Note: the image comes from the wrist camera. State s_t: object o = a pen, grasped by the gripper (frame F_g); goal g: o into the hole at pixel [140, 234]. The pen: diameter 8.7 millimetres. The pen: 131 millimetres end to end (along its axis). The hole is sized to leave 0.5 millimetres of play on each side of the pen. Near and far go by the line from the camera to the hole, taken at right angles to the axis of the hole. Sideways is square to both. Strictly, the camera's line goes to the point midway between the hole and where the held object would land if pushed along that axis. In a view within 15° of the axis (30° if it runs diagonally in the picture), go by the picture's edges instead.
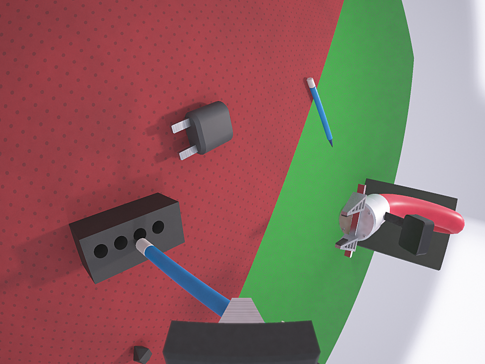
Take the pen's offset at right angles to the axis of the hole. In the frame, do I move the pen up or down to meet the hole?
up
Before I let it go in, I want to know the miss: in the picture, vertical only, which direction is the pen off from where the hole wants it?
Down
